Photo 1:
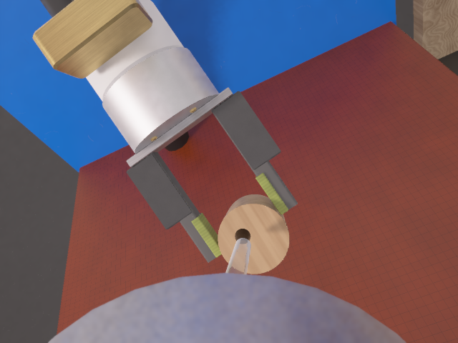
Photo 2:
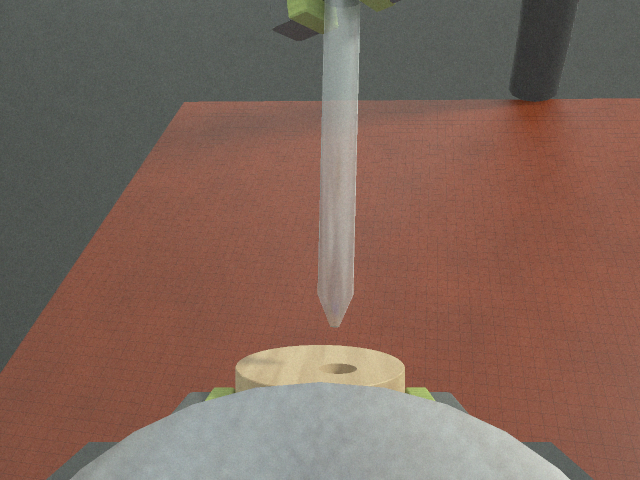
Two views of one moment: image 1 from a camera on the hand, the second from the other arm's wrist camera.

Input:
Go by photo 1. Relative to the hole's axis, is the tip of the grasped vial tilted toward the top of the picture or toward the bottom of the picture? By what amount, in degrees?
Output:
up, 1 degree
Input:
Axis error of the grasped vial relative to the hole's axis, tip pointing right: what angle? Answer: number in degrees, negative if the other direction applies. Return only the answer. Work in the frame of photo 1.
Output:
1
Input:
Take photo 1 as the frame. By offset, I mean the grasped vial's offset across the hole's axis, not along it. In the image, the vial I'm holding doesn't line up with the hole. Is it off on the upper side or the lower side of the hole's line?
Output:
lower
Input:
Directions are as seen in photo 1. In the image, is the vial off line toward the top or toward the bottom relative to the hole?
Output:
Toward the bottom
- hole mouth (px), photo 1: (242, 236)
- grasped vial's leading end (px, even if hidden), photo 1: (244, 241)
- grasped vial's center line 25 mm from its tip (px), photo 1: (241, 253)
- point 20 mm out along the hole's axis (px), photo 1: (241, 243)
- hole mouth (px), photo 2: (337, 368)
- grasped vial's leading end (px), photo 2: (334, 326)
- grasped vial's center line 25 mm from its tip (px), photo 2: (336, 240)
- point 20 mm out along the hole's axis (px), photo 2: (337, 299)
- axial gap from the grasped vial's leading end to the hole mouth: 11.8 mm
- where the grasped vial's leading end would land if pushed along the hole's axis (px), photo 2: (334, 367)
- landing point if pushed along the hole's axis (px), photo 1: (245, 237)
